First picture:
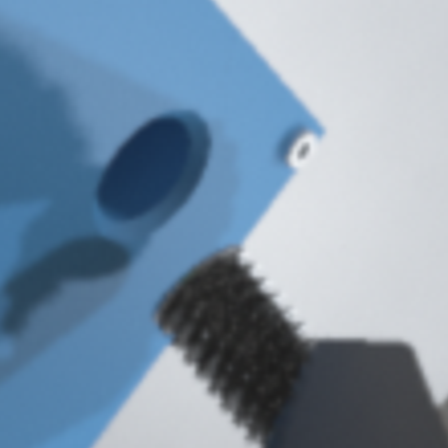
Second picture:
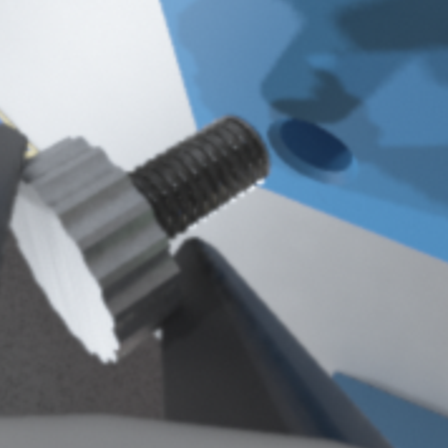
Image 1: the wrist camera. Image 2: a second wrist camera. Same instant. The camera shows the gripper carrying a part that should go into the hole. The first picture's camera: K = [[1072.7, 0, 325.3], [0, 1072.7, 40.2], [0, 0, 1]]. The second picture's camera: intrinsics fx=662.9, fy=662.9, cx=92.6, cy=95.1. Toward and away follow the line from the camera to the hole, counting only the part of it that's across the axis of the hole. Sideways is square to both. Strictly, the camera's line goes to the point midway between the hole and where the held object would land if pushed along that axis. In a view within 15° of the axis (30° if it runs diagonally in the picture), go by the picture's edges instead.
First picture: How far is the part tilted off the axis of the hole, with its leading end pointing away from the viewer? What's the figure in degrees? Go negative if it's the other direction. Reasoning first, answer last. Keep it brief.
If it were straight, the part would be seen about 60° from end-on
It's seen about 76° from end-on
Its rear end leans 76 - 60 = 16° away from the viewer, so its leading end points toward the viewer
=> -16

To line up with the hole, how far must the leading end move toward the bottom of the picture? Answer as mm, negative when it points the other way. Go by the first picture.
-7.5

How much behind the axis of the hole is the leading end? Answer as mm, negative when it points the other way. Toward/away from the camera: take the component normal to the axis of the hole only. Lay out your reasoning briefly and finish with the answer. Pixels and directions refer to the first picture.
The first picture: leading end at (196, 281), hole at (154, 176)
The second picture: leading end at (244, 146), hole at (310, 152)
Let g be the gap along the axis, d the offset away from the first picture's camera, and s the offset downward in the first picture
s ≈ 7.5 mm
In the first picture it looks 13.0 mm out along the axis: 0.82 g + 0.57 d - 0.02 s = 13.0
In the second picture it looks -11.6 mm across the axis (right is positive): -0.94 d - 0.34 s = -11.6
Solving: g = 9.3 mm, d = 9.6 mm
=> 9.6

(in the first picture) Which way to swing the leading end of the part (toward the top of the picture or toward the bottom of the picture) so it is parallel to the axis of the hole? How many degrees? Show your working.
Leading end at (196, 281)
10 mm back along its center line: (242, 338)
If it were straight, that would be at (247, 323)
The difference has a component of 16.7 px toward the bottom of the picture
At about 7.87 px/mm, that's 16.7 / 7.87 = 2.1 mm
Its rear end leans asin(2.1 / 10) = 12° that way, so its leading end points toward the top of the picture
=> down, 12°
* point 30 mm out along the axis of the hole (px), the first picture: (319, 300)
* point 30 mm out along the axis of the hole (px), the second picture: (240, 264)
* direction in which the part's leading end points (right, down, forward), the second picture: [0.82, -0.42, 0.39]
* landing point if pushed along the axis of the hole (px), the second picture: (266, 115)
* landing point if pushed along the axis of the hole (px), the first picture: (151, 244)

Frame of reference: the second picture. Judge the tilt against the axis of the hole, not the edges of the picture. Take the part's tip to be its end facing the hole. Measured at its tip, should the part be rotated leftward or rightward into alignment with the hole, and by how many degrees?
Leftward, 19°

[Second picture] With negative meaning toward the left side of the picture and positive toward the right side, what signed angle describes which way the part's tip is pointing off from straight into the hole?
+19°
